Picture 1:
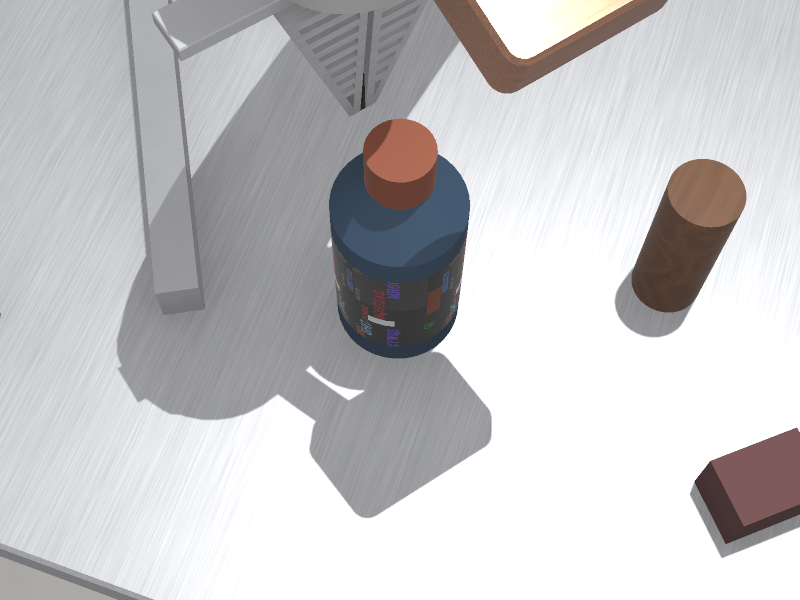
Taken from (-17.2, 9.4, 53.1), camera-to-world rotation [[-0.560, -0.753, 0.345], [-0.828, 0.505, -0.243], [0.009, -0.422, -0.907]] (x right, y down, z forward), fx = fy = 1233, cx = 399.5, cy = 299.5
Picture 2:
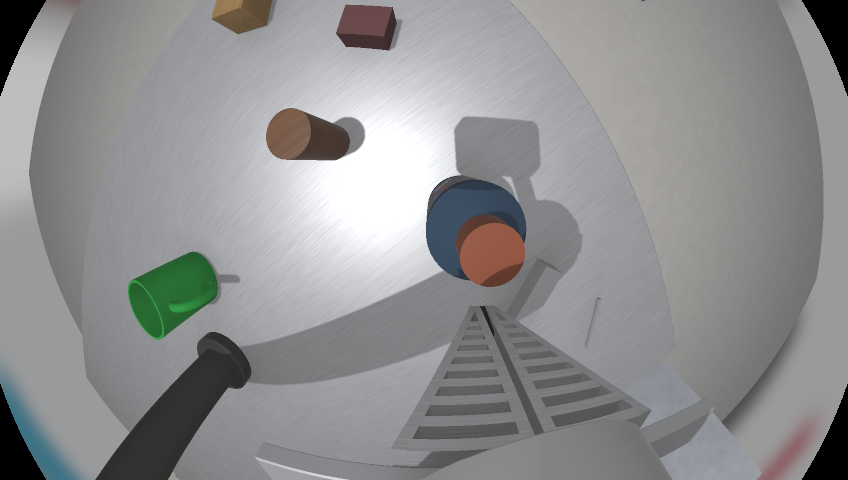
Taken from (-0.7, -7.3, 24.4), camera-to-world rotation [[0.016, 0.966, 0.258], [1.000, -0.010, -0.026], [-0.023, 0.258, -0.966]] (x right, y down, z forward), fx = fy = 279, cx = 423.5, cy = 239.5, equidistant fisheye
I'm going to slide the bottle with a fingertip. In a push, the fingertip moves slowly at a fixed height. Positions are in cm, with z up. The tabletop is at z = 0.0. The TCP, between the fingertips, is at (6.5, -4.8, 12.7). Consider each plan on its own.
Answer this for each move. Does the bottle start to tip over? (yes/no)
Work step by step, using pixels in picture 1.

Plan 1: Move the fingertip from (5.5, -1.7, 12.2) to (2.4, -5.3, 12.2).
Center of mass: (398, 247)
Path: (298, 158) to (420, 171)
The push is 12.2 cm up, and the edge of the base is 2.9 cm past the center of mass.
Tipping takes table friction over about 0.2, and most tables have more.
Answer: yes

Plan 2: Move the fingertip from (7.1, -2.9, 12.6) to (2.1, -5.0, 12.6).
Center of mass: (398, 247)
Path: (302, 110) to (419, 174)
The push is 12.6 cm up, and the edge of the base is 2.9 cm past the center of mass.
Tipping takes table friction over about 0.2, and most tables have more.
Answer: yes
